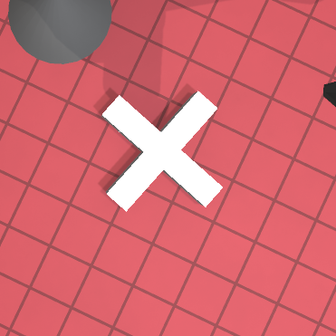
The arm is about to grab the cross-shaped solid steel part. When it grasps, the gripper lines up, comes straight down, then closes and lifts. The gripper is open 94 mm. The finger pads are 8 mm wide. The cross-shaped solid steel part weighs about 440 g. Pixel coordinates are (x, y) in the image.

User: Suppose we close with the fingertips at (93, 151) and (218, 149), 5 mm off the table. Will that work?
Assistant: Yes
